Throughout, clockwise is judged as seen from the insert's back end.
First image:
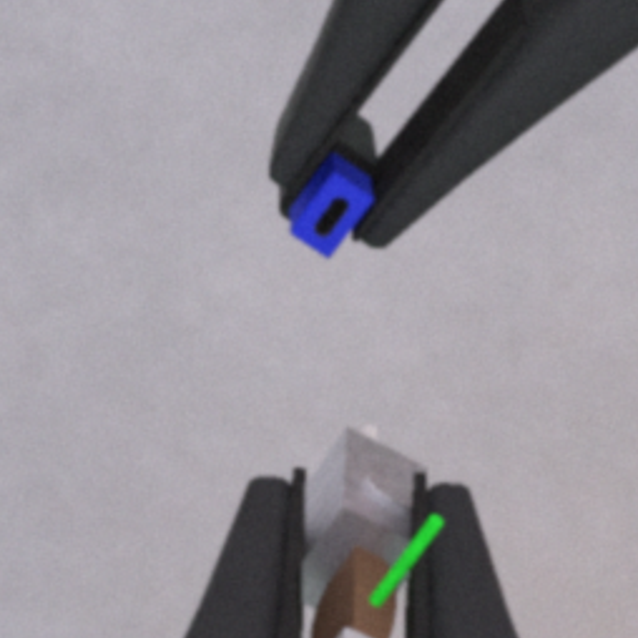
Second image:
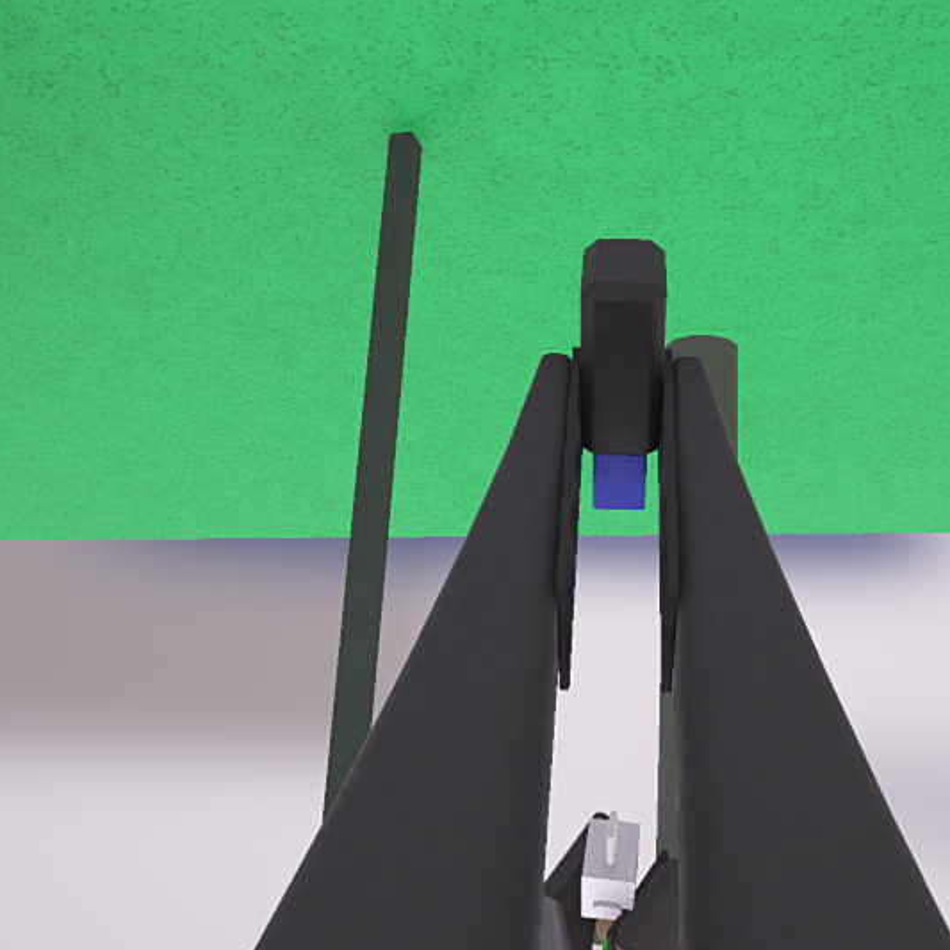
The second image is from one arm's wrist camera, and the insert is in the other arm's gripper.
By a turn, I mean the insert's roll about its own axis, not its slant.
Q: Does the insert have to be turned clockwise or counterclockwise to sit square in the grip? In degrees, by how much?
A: 29 degrees counterclockwise
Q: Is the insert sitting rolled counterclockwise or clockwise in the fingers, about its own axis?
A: clockwise
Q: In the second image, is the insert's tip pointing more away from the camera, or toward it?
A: toward
